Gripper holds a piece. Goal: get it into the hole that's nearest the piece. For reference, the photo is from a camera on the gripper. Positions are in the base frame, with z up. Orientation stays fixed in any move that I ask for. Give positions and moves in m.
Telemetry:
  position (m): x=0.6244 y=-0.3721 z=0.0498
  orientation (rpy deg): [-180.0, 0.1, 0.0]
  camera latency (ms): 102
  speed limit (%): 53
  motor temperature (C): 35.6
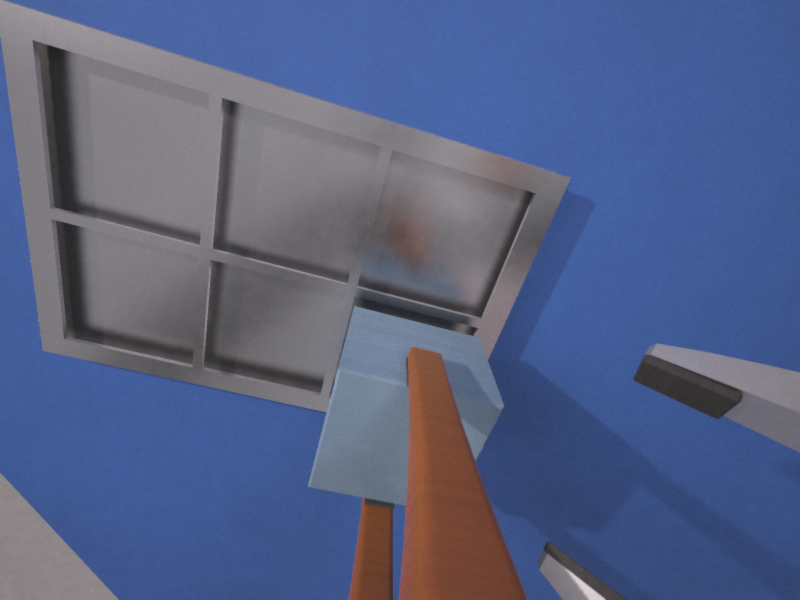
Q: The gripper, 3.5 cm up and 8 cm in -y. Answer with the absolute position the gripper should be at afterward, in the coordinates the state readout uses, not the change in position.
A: x=0.6244 y=-0.4521 z=0.0848

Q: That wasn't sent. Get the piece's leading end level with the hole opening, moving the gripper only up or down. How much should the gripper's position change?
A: x=0.0000 y=0.0000 z=-0.0079
